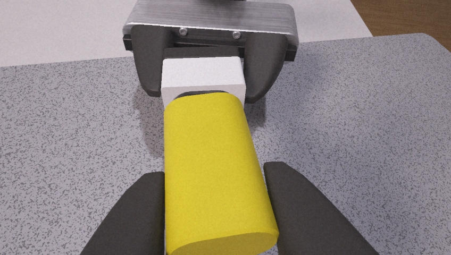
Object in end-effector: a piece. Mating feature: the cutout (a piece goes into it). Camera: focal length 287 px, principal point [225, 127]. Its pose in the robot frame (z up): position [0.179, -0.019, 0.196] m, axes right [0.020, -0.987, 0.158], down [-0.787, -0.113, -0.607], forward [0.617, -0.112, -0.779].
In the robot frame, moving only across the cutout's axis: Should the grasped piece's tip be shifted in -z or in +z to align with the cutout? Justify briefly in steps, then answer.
Move right ≈ 0.7 mm, along [0.11, -0.98, 0.14]
Move away from the camera ≈ 21.6 mm, along [-0.02, -0.14, -0.99]
z: 0.7 × 0.14 + 21.6 × -0.99 = -21.3 mm
So: -z

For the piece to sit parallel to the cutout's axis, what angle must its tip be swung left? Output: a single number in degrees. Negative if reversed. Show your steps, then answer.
Tip at [203, 111]
50 mm back along its center line: [220, 222]
If it were straight, that would be at [210, 227]
The difference has a component of 9.8 px right
At about 3.19 px/mm, that's 9.8 / 3.19 = 3.1 mm
Its rear end leans asin(3.1 / 50) = 4° that way, so its tip points left
So: -4

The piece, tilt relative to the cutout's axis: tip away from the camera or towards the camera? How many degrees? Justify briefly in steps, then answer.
If it were straight, the piece would be seen about 47° from end-on
It's seen about 44° from end-on
Its rear end leans 47 - 44 = 3° towards the camera, so its tip points away from the camera
So: away, 3 degrees

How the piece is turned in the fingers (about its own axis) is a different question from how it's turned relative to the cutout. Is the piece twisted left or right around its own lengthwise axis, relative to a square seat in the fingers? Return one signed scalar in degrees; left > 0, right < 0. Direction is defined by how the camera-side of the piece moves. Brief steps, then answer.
Across its tip, its midline runs from [166, 116] to [239, 107]
Square in the fingers, that would run from [166, 116] to [239, 107]
So it's rolled about 0°
So: 0

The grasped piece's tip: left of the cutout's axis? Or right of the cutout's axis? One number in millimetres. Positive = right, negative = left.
-0.7

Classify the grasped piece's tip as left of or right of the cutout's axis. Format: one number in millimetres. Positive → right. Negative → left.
-0.7

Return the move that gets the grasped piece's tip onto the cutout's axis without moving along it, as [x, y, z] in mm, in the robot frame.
[-0.4, -3.8, -21.3]

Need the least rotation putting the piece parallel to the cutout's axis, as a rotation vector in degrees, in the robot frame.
[0, -4, -3]

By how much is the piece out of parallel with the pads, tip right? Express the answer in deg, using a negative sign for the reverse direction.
-4

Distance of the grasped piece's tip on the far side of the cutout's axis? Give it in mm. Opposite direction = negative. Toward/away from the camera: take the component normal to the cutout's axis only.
-21.6

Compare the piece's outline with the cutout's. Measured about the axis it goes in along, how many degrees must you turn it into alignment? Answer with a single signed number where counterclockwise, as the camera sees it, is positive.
-2 degrees

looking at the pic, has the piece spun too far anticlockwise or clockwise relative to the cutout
anticlockwise

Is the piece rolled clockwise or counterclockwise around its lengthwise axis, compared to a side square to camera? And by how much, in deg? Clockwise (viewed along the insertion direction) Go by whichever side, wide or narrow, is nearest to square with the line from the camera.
clockwise, 2 degrees

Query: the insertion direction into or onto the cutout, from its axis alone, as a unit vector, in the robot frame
[0.99, 0.11, -0.04]
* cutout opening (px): [204, 106]
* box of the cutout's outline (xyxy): [172, 91, 235, 120]
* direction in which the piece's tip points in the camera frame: [-0.15, -0.72, 0.67]
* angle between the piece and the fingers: 5 degrees
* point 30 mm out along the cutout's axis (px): [207, 152]
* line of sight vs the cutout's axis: 47 degrees

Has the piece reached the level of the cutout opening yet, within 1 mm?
no
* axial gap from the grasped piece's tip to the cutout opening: 23.3 mm
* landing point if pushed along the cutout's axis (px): [201, 75]
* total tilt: 5 degrees
